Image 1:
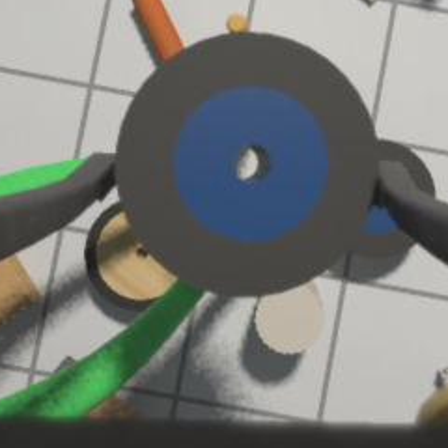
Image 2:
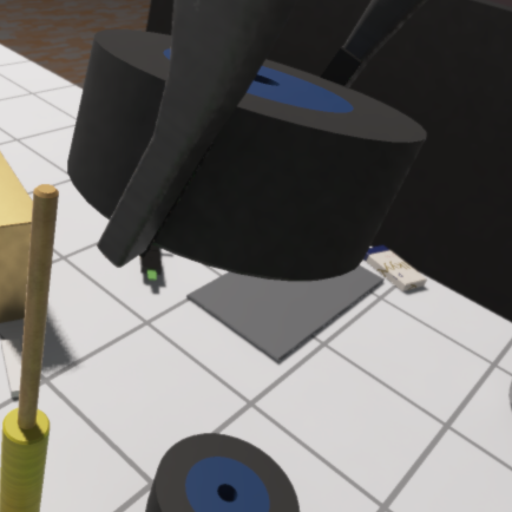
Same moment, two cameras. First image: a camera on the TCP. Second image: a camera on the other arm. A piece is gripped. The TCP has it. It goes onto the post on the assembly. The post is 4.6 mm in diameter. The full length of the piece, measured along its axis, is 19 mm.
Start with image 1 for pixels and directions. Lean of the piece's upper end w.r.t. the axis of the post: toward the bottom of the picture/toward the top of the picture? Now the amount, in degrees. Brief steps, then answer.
Lower end at [241, 162]
10 mm back along its center line: [246, 163]
If it were straight, that would be at [237, 162]
The difference has a component of 0.3 px toward the bottom of the picture
At about 5.42 px/mm, that's 0.3 / 5.42 = 0.1 mm
Its upper end leans asin(0.1 / 10) = 1° that way, so its lower end points toward the top of the picture
Answer: down, 1°
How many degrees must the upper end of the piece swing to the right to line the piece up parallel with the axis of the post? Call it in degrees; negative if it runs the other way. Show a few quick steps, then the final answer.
Lower end at [241, 162]
10 mm back along its center line: [246, 163]
If it were straight, that would be at [237, 162]
The difference has a component of 8.8 px to the right
At about 5.42 px/mm, that's 8.8 / 5.42 = 1.6 mm
Its upper end leans asin(1.6 / 10) = 9° that way, so its lower end points to the left
Answer: -9
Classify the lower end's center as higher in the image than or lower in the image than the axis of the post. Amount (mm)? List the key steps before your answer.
Lower end at [241, 162], post at [236, 23]
Gap along the axis ≈ 10.4 mm
Pushed straight on, it lands at [244, 162]
Its miss has a component of 139.3 px toward the bottom of the picture
Scale that way ≈ 4.57 px/mm
Offset = 139.3 / 4.57 = 30.5 mm
Answer: lower, 30.5 mm
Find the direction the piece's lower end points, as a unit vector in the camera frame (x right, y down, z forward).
[-0.19, 0.04, 0.98]
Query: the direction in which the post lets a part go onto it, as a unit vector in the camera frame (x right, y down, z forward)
[-0.02, 0.05, 1.00]
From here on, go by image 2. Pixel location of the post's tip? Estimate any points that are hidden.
[46, 188]
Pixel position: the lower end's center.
[213, 202]
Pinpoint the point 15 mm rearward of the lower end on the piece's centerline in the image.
[247, 105]
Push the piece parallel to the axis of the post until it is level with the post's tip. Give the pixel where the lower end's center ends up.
[197, 257]
